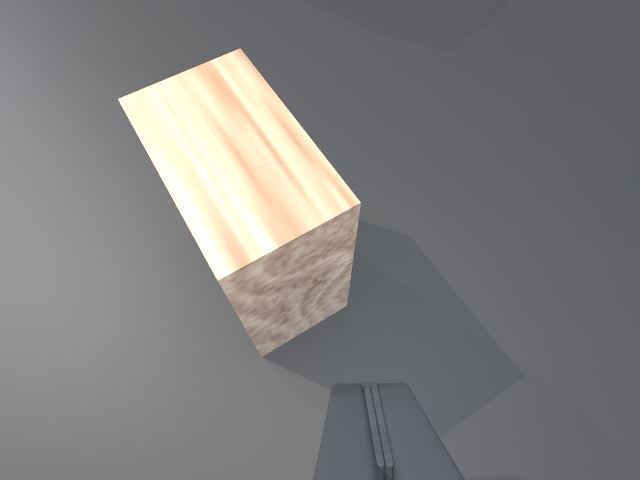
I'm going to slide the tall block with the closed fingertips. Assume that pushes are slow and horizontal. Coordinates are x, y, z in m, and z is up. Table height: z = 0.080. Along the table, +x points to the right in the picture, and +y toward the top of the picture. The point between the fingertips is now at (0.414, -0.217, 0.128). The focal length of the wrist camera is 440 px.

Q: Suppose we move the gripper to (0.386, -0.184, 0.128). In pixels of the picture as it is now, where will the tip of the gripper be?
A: (249, 257)

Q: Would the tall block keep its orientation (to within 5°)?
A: No
